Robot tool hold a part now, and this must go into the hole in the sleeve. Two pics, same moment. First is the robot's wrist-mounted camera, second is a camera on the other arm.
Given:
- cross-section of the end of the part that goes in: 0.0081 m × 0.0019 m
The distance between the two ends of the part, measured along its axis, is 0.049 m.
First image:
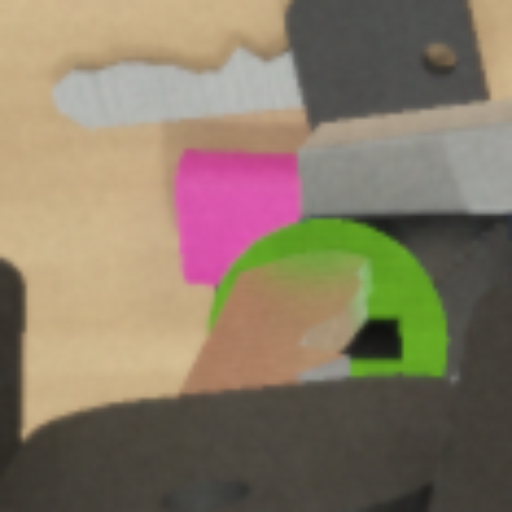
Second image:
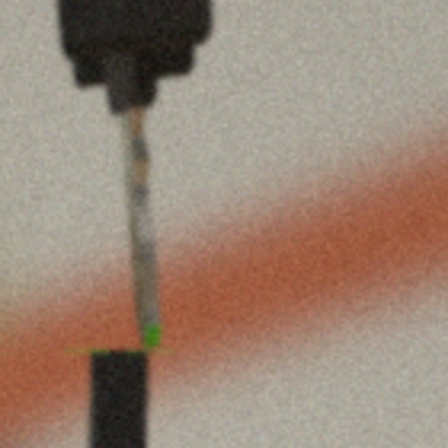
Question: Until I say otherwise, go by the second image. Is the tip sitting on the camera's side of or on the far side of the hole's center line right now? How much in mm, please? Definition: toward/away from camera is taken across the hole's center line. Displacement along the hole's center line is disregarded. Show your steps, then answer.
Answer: The second image: tip at [151, 346], hole at [117, 350]
The first image: tip at [319, 267], hole at [327, 339]
Let g be the gap along the axis, d the offset away from the second image's camera, and s the offset to the right in the second image
s ≈ 4.2 mm
In the second image it looks 0.6 mm out along the axis: 1.0 g + 0.02 d = 0.6
In the first image it looks -3.5 mm across the axis (down is positive): -0.7 d - 0.71 s = -3.5
Solving: g = 0.6 mm, d = 0.7 mm
So: 0.7 mm to the far side

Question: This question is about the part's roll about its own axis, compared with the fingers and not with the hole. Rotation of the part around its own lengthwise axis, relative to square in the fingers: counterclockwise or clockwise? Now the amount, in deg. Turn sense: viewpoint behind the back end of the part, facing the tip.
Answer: 10 degrees counterclockwise

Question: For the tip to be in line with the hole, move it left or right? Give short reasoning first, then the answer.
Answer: Tip at [151, 346], hole at [117, 350]
Gap along the axis ≈ 0.5 mm
Pushed straight in, it lands at [150, 350]
Its miss has a component of 33.0 px right
Scale that way ≈ 7.78 px/mm
Offset = 33.0 / 7.78 = 4.2 mm
So: left

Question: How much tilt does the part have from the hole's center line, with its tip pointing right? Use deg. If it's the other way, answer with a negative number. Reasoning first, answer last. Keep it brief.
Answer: Tip at [151, 346]
30 mm back along its center line: [131, 101]
If it were straight, that would be at [155, 103]
The difference has a component of 23.9 px left
At about 8.17 px/mm, that's 23.9 / 8.17 = 2.9 mm
Its back end leans asin(2.9 / 30) = 6° that way, so its tip points right
So: 6

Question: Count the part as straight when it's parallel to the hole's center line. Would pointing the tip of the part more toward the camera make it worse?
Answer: No

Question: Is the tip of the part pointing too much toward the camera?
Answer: No
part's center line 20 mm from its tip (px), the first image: [278, 364]
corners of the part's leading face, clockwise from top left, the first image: [296, 253], [337, 249], [342, 280], [300, 285]
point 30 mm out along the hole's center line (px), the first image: [203, 443]
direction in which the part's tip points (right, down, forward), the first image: [0.03, -0.18, 0.98]
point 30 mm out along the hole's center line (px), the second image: [121, 107]
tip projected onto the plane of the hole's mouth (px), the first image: [321, 266]

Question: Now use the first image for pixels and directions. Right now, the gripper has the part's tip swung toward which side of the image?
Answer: Left
